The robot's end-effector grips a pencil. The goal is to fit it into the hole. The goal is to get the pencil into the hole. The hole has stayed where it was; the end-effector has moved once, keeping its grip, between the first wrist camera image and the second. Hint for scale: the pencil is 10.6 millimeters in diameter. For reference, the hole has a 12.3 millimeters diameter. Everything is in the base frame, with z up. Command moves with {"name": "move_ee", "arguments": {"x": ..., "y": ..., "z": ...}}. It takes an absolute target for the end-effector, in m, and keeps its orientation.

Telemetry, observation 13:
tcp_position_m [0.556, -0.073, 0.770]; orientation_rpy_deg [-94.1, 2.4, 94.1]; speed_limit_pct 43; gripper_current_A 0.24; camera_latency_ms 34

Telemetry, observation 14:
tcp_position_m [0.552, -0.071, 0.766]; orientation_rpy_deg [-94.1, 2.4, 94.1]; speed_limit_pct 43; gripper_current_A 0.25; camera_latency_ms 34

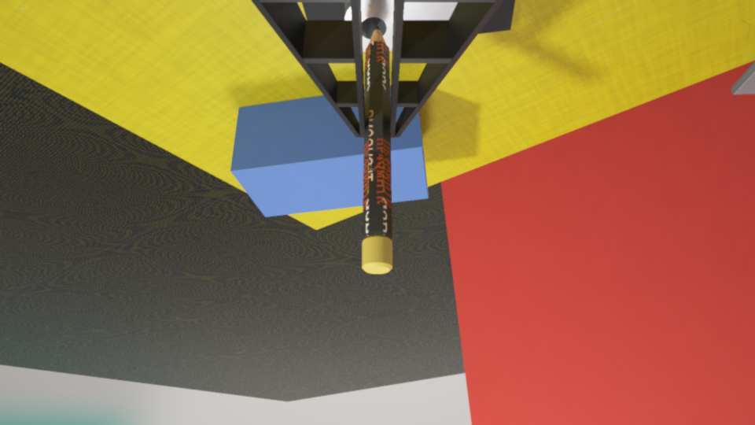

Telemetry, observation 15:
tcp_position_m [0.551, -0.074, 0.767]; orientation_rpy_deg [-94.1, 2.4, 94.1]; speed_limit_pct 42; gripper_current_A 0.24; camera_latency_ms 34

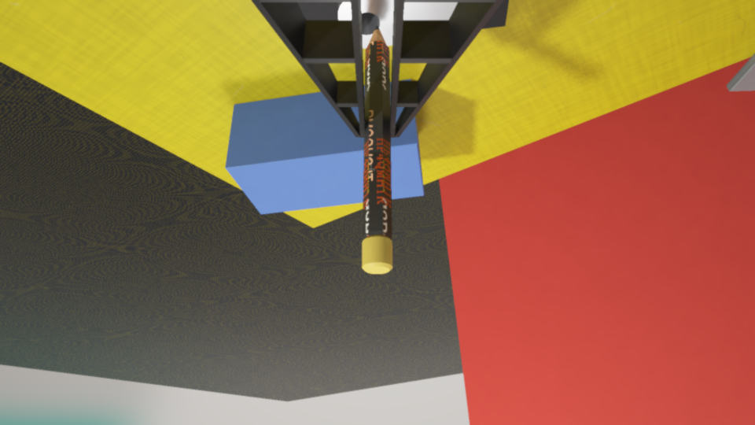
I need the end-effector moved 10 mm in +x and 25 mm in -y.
{"name": "move_ee", "arguments": {"x": 0.561, "y": -0.099, "z": 0.767}}
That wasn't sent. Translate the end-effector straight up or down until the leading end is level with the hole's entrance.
{"name": "move_ee", "arguments": {"x": 0.551, "y": -0.074, "z": 0.765}}
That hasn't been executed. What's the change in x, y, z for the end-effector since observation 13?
[-0.005, -0.001, -0.003]
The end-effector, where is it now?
[0.551, -0.074, 0.767]
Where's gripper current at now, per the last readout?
0.24 A
